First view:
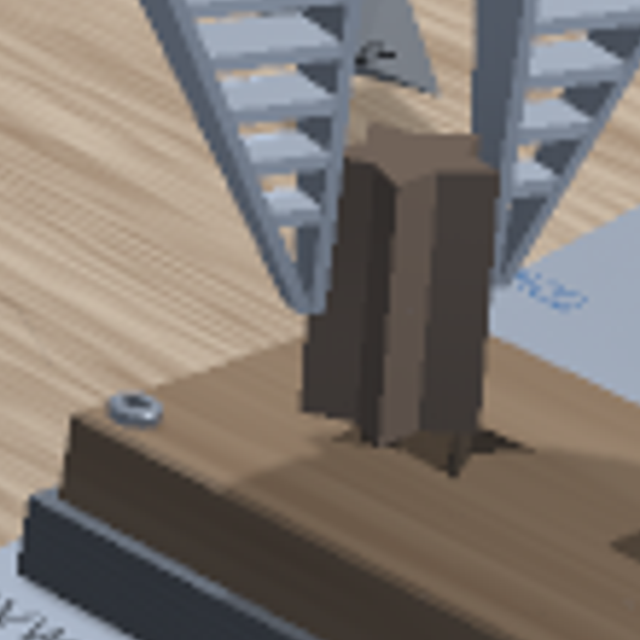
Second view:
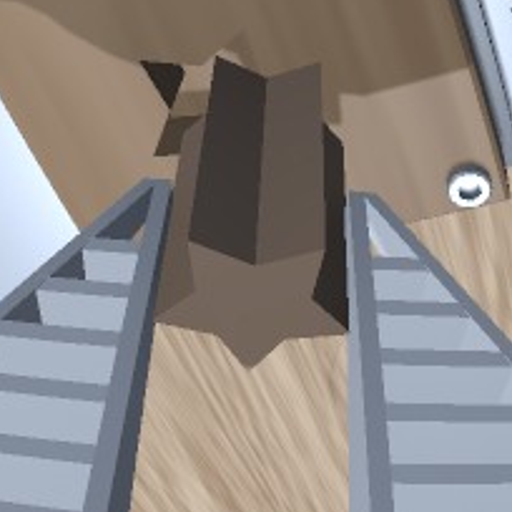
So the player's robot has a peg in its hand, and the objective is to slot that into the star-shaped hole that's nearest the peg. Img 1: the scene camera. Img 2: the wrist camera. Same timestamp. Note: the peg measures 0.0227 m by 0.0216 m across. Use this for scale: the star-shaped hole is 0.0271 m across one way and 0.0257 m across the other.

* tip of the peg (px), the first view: (393, 411)
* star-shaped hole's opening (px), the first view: (424, 429)
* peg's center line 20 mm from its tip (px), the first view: (404, 263)
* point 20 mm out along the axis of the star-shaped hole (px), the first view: (453, 286)
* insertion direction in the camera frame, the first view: [-0.14, 0.88, 0.46]
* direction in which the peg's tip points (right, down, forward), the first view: [-0.03, 0.90, 0.44]
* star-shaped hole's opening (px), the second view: (222, 111)
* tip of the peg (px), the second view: (264, 116)
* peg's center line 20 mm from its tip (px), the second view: (258, 215)
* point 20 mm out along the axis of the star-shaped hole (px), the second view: (196, 195)
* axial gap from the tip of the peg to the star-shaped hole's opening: 4.2 mm
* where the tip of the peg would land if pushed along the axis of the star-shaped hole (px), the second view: (268, 100)
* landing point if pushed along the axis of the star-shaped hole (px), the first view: (387, 441)
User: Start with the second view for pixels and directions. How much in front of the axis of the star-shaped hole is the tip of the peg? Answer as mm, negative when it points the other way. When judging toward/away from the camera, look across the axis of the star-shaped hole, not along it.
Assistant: +3.9
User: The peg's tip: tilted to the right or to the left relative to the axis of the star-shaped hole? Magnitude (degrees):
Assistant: 6° left
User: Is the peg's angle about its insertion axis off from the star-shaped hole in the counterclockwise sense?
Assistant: No.
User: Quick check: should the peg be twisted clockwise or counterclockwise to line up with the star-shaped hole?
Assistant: counterclockwise
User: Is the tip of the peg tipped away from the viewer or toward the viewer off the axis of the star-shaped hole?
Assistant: toward
